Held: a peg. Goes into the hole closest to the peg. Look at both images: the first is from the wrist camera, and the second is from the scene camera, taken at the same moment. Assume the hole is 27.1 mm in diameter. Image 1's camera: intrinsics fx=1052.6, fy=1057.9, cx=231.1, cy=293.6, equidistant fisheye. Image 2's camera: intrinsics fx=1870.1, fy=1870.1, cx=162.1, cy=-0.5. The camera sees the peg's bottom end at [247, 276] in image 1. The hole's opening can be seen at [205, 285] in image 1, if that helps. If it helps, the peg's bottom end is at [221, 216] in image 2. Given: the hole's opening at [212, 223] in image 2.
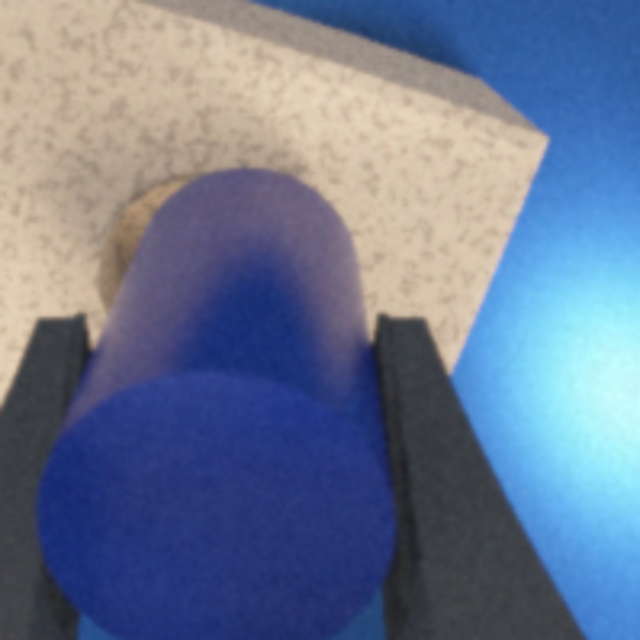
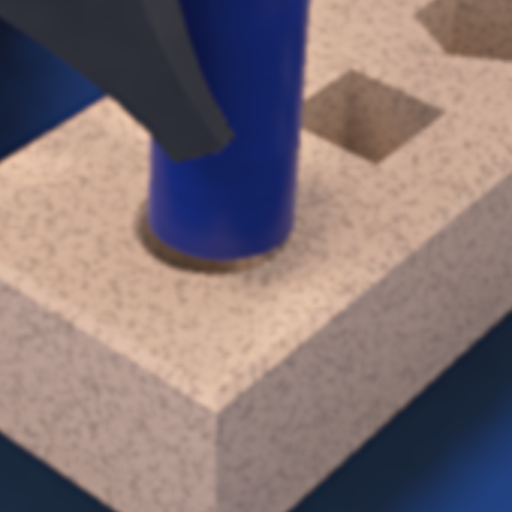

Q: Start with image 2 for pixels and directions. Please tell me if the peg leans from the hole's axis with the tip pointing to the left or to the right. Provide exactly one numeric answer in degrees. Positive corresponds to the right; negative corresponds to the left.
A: -2
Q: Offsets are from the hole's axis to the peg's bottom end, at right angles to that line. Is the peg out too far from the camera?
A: No
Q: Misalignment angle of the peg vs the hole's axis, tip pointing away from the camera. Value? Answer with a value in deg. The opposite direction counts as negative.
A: -3
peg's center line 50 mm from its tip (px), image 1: [216, 515]
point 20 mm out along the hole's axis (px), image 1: [200, 354]
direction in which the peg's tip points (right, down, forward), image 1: [0.06, -0.37, 0.93]
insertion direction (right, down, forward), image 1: [0.00, -0.38, 0.93]
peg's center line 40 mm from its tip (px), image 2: [231, 20]
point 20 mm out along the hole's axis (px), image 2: [213, 134]
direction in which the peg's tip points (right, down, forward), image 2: [-0.03, 0.88, 0.48]
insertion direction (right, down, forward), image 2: [0.00, 0.85, 0.52]
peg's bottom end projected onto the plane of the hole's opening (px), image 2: [220, 245]
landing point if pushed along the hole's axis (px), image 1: [246, 256]
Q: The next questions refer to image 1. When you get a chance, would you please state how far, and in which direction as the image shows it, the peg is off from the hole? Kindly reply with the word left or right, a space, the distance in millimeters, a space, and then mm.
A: right 5.1 mm
